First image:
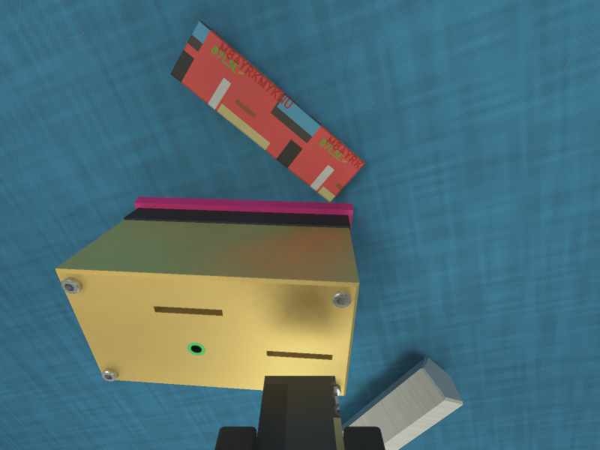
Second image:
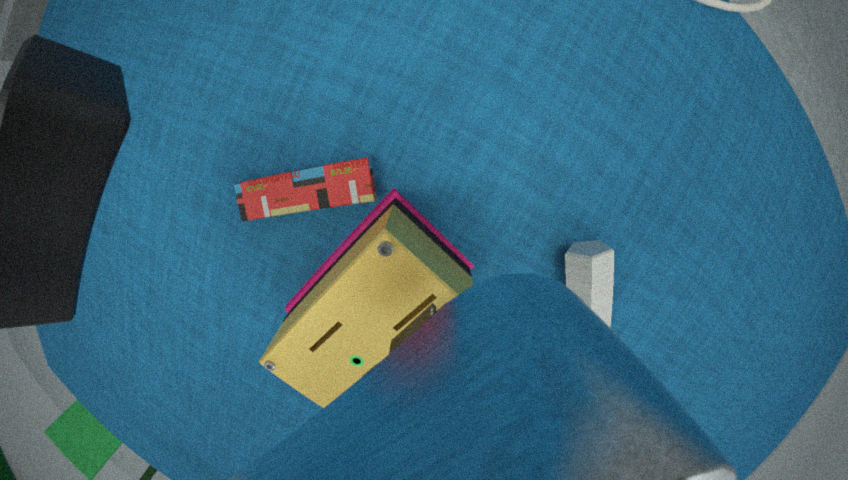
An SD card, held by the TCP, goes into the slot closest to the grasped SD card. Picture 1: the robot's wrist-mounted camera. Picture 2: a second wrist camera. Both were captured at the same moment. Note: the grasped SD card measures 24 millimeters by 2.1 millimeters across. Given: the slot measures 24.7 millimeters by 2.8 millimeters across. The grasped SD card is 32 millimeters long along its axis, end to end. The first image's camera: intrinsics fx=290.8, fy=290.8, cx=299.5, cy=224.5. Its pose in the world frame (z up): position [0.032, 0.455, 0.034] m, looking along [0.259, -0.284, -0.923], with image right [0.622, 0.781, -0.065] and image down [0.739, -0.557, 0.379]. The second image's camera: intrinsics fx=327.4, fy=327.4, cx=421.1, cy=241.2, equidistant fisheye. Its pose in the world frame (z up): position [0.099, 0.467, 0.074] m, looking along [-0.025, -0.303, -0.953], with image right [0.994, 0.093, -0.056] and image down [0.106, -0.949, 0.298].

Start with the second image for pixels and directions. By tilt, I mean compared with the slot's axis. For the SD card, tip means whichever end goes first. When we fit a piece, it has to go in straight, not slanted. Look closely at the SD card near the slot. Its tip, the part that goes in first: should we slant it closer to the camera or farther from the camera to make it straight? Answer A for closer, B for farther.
A

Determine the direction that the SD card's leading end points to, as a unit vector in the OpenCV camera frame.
[0.00, -0.26, 0.97]

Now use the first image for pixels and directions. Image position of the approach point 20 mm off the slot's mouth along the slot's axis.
(295,409)

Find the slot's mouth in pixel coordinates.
(299,355)

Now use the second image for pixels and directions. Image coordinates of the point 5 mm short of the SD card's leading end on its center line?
(412,330)

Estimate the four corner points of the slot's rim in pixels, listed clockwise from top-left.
(392,327), (432,293), (437,297), (396,331)

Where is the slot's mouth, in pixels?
(414,313)

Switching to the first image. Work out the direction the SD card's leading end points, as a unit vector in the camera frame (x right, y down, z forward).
[0.00, -0.39, 0.92]

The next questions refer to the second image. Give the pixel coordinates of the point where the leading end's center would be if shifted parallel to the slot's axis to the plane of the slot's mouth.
(413,310)

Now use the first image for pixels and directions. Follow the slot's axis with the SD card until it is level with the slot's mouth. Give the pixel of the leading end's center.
(301,353)

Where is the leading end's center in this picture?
(299,377)

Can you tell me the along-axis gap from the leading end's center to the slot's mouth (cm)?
0.98

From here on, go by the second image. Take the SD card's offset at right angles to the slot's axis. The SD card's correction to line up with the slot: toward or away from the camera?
Away

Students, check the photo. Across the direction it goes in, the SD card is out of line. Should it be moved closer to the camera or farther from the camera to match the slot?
Farther

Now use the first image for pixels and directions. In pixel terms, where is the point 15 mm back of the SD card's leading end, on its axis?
(299,421)

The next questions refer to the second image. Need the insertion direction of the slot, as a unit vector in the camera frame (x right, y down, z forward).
[0.00, -0.35, 0.94]

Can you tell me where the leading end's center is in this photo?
(412,323)

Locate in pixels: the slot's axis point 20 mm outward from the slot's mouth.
(412,342)

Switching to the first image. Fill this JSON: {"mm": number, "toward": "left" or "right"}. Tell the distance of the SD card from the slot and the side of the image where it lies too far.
{"mm": 0.8, "toward": "right"}
